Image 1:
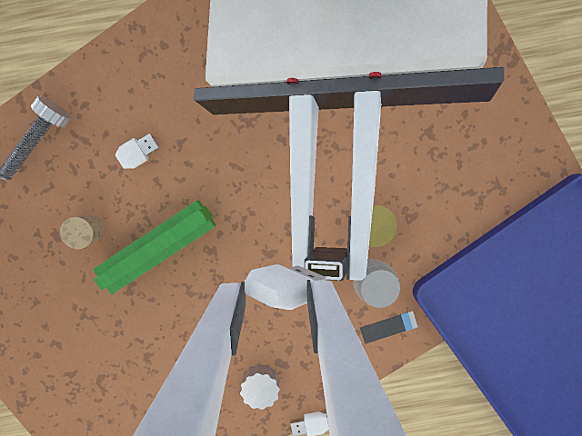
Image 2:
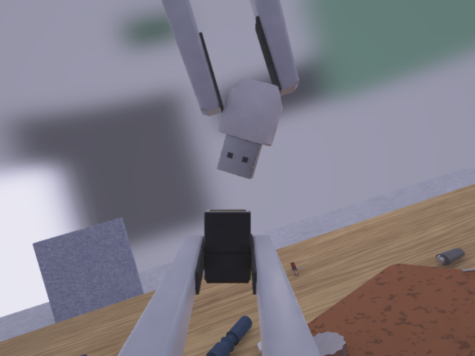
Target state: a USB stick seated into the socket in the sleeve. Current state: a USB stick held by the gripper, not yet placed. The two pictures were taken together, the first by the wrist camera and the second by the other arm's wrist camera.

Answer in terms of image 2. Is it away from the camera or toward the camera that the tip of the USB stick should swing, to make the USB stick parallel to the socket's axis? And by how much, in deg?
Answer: Toward, 7 degrees
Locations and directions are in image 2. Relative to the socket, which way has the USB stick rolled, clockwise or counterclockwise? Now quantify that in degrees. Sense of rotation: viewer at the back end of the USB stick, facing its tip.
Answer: Clockwise, 15 degrees
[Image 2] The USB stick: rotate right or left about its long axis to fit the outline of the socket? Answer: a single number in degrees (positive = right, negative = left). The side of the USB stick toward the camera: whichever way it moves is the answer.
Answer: 15
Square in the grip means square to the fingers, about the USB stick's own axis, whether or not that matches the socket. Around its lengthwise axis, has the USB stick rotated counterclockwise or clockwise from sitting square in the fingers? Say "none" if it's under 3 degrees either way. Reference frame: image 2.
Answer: Clockwise
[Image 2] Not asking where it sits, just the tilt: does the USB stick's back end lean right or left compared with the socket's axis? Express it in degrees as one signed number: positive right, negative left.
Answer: 15
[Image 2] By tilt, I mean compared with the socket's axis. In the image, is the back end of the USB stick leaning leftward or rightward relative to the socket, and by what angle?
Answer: Rightward, 15°
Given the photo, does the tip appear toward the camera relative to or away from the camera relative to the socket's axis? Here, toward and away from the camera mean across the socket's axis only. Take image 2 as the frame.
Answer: Toward
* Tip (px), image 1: [310, 277]
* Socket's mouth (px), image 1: [323, 270]
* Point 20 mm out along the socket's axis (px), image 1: [312, 286]
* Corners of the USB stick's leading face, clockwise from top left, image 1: [298, 265], [326, 277], [323, 289], [294, 276]
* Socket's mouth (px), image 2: [227, 210]
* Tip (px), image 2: [234, 173]
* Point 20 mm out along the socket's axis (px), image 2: [227, 151]
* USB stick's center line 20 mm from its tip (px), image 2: [250, 115]
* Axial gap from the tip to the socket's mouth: 12.6 mm
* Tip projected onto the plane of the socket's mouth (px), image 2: [234, 210]
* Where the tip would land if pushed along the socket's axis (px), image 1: [317, 267]
